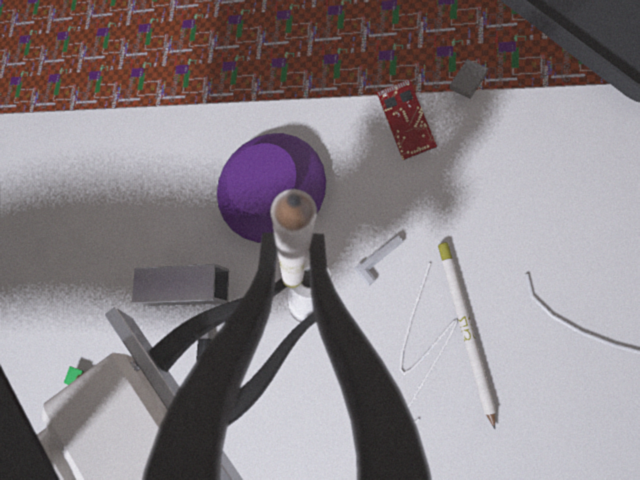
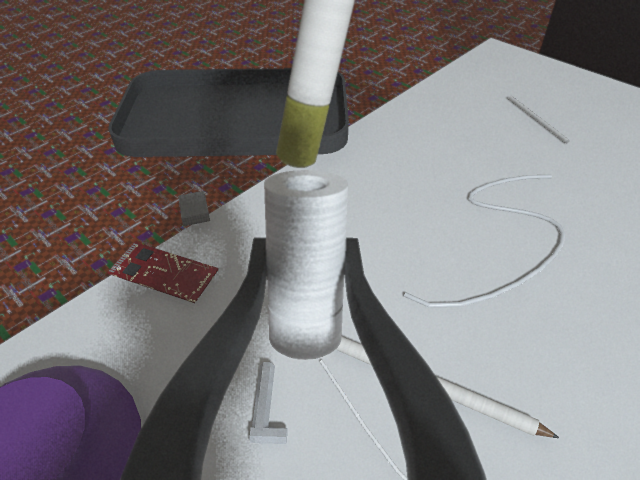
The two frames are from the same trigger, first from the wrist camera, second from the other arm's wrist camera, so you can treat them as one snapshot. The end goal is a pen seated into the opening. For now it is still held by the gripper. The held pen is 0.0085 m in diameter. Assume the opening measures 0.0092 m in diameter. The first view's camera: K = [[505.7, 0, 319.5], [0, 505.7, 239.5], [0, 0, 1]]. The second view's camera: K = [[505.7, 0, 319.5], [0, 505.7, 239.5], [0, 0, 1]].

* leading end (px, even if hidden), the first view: (292, 278)
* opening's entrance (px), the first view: (309, 277)
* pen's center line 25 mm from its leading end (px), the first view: (292, 272)
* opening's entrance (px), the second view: (306, 182)
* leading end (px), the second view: (295, 160)
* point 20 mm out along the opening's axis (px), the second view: (306, 93)
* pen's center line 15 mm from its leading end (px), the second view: (310, 91)
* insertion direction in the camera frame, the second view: [-0.02, 0.90, 0.43]
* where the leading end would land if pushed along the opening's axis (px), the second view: (295, 195)
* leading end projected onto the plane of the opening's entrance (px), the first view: (292, 284)

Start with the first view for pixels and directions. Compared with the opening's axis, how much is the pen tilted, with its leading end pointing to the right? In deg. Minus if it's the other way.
-1

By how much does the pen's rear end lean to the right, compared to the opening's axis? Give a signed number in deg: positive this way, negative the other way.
1

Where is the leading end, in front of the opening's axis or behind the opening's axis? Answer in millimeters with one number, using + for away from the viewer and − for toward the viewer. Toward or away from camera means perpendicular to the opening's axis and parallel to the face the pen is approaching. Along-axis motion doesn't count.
-3.7

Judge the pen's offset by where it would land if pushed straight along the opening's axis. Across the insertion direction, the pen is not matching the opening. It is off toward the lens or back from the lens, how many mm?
Toward the lens, 3.7 mm.

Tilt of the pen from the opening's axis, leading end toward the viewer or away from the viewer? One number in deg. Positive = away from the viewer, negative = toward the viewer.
15
